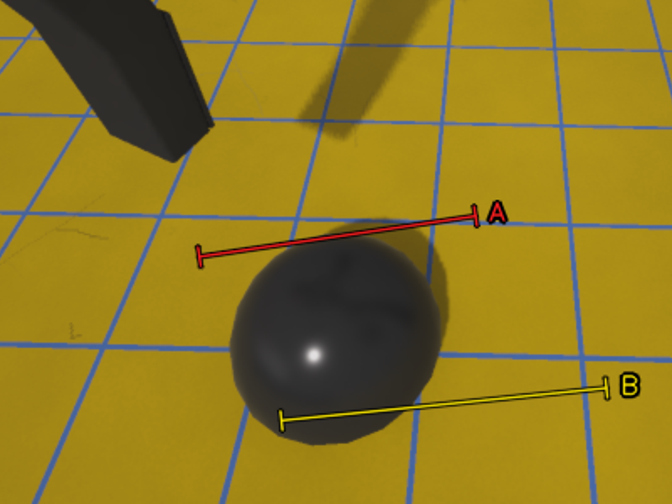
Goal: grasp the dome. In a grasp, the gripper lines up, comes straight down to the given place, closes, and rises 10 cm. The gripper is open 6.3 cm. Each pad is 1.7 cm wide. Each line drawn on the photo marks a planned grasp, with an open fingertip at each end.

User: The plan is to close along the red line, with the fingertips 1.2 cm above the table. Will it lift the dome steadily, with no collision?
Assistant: No.
